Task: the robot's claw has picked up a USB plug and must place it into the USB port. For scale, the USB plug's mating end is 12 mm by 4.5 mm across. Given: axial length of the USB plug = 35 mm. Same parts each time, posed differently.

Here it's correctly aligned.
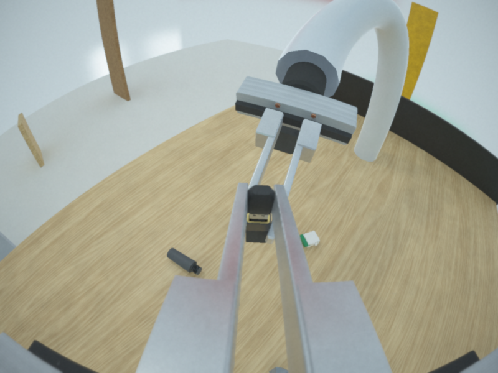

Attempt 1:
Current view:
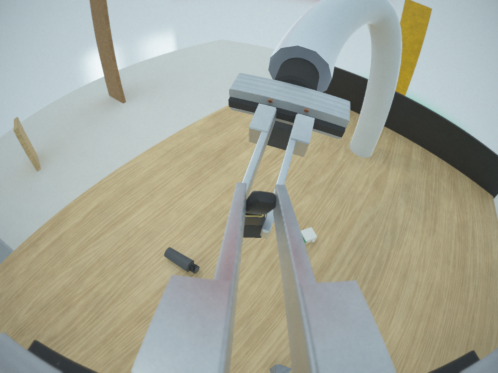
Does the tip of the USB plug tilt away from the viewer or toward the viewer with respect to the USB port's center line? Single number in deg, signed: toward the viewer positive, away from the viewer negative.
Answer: -11.7
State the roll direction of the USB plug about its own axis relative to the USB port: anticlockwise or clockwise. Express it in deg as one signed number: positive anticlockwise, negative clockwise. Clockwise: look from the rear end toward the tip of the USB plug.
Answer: -2.8
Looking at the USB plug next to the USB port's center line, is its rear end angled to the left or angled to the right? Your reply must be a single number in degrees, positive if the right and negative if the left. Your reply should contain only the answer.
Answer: 10.9
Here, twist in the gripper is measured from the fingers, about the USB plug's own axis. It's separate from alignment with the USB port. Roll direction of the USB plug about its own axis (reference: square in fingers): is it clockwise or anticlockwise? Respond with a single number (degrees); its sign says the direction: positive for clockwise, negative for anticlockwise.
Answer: 2.5
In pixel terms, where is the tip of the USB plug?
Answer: [252, 210]
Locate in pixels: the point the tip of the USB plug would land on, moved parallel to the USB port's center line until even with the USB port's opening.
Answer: [252, 211]
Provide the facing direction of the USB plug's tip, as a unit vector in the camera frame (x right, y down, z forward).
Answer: [-0.19, 0.30, 0.94]
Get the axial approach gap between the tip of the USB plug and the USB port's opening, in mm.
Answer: 1.6

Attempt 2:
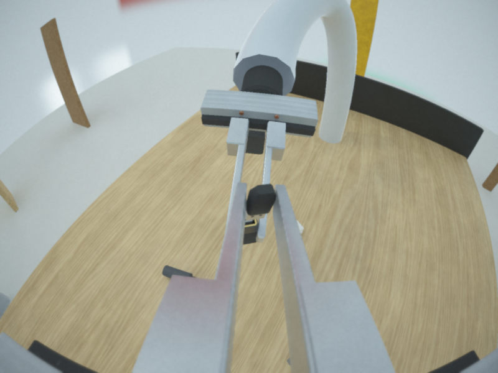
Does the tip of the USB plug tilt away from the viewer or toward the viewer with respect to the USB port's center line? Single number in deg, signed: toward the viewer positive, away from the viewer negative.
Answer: 2.0
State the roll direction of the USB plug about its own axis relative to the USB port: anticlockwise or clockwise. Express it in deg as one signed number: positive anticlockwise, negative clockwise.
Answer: 1.4
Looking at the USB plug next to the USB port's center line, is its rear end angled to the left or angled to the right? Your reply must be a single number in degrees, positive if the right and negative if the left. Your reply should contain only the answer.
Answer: 7.6
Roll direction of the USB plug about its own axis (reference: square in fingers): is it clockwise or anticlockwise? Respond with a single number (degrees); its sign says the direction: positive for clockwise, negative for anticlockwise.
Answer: -14.8
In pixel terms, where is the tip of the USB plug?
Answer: [254, 216]
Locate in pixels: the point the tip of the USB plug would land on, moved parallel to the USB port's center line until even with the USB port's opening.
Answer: [253, 226]
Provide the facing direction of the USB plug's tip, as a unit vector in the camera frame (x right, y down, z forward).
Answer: [-0.14, 0.52, 0.84]
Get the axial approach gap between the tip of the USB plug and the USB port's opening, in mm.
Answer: 18.1
